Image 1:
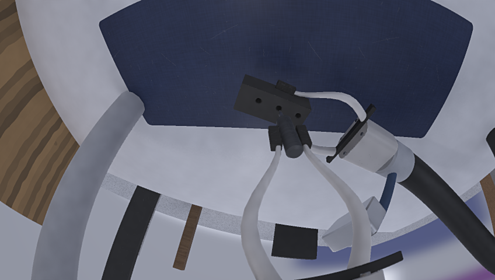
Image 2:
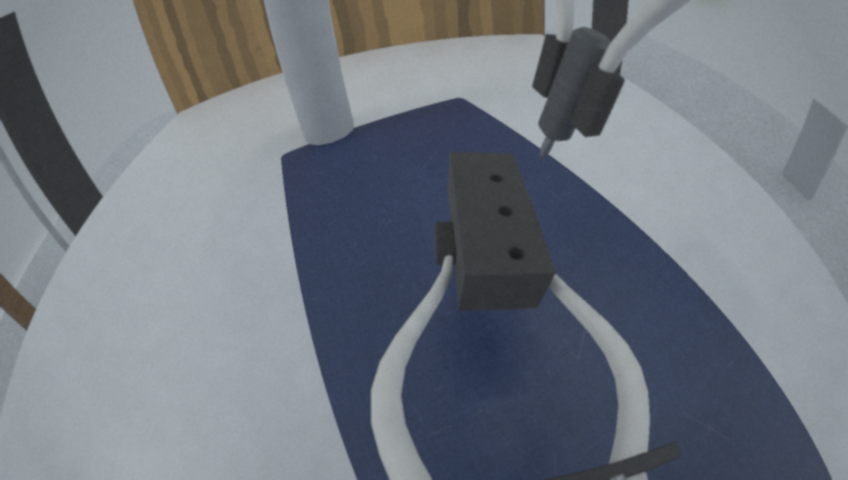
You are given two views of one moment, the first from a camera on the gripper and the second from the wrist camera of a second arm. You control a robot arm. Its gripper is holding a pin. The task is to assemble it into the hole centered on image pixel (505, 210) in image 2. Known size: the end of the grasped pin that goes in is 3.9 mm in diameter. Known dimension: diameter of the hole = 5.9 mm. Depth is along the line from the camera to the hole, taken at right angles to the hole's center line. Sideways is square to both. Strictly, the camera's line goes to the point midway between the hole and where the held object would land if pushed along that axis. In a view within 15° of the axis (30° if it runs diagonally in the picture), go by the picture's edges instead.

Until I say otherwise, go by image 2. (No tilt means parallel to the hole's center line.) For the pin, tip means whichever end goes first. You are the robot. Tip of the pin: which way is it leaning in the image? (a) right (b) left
b
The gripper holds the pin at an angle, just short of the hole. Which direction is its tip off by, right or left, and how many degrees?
Left, 8 degrees
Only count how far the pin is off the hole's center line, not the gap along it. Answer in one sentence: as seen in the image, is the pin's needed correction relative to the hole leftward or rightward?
Its needed correction is leftward.
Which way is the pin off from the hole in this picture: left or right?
right
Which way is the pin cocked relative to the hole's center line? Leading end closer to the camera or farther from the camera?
farther
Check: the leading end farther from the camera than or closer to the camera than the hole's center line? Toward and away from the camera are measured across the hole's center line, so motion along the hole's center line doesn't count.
farther
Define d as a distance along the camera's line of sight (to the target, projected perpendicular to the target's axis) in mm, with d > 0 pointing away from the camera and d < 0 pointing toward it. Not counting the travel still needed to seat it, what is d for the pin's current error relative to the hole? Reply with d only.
7.8
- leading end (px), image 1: [279, 110]
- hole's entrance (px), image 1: [278, 108]
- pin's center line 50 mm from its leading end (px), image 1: [294, 151]
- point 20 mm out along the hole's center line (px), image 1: [278, 120]
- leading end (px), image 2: [540, 160]
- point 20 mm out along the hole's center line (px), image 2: [515, 168]
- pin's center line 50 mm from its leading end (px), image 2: [592, 40]
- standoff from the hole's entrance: 21.4 mm
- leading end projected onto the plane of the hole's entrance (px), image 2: [528, 204]
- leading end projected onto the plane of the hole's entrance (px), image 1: [279, 98]
